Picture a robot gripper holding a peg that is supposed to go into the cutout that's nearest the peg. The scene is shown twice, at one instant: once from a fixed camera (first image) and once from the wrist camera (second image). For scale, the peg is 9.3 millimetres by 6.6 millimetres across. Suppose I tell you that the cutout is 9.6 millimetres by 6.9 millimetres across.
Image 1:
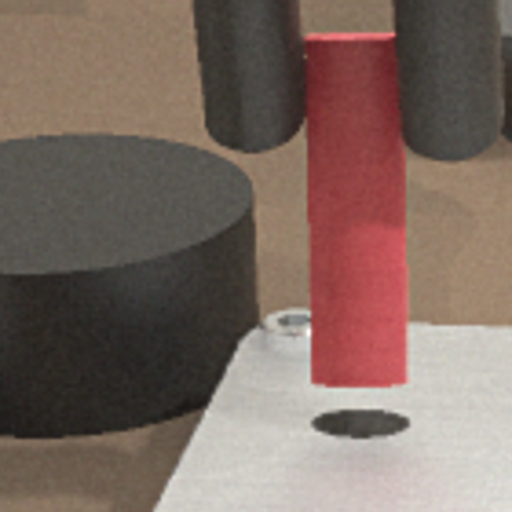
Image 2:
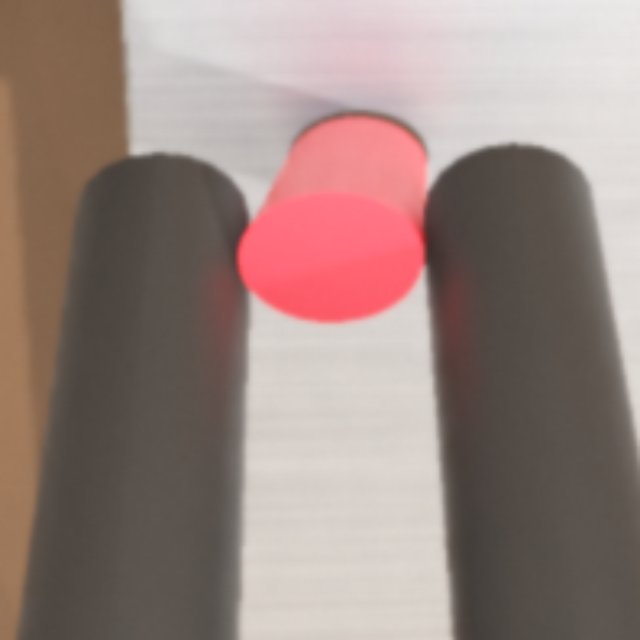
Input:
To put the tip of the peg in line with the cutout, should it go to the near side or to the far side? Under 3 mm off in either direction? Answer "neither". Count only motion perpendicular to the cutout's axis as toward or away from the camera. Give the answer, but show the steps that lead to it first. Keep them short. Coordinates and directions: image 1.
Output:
Image 1: leading end at [360, 382], cutout at [360, 423]
Image 2: leading end at [356, 167], cutout at [358, 157]
Let g be the gap along the axis, d the offset away from image 1's camera, and s the offset to the right in image 1
s ≈ 0.1 mm
In image 1 it looks 3.9 mm out along the axis: 0.92 g + 0.4 d = 3.9
In image 2 it looks 0.6 mm out along the axis: 0.35 g - 0.91 d - 0.2 s = 0.6
Solving: g = 3.9 mm, d = 0.8 mm
Final answer: neither

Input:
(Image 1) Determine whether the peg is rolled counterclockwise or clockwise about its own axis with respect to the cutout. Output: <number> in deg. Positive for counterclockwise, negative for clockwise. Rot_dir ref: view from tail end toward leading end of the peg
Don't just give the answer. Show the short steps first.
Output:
Across its leading end, its midline runs from [312, 381] to [407, 382]
Matched to the cutout, that would run from [312, 381] to [407, 382]
So it's rolled about 0°
Final answer: 0

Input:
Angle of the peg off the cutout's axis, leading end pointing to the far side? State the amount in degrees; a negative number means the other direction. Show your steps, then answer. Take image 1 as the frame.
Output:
If it were straight, the peg would be seen about 67° from end-on
It's seen about 80° from end-on
Its tail end leans 80 - 67 = 13° to the far side, so its leading end points to the near side
Final answer: -13

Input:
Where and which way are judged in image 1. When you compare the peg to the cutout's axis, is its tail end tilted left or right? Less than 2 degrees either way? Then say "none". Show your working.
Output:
Leading end at [360, 382]
30 mm back along its center line: [354, 65]
If it were straight, that would be at [350, 81]
The difference has a component of 4.6 px right
At about 10.84 px/mm, that's 4.6 / 10.84 = 0.4 mm
Its tail end leans asin(0.4 / 30) = 1° that way, so its leading end points left
Final answer: none
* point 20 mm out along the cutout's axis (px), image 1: [354, 226]
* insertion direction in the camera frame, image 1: [0.07, 0.90, 0.43]
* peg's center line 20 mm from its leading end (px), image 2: [343, 216]
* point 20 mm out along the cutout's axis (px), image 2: [356, 277]
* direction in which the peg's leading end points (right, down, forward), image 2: [-0.01, -0.06, 1.00]
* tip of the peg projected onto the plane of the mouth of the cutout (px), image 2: [357, 146]
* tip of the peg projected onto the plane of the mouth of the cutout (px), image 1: [361, 420]

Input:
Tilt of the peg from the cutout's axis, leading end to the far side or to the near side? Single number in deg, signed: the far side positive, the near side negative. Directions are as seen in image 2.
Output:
13

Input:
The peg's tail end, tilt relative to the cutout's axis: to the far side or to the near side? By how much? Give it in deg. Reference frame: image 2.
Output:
13 degrees to the near side
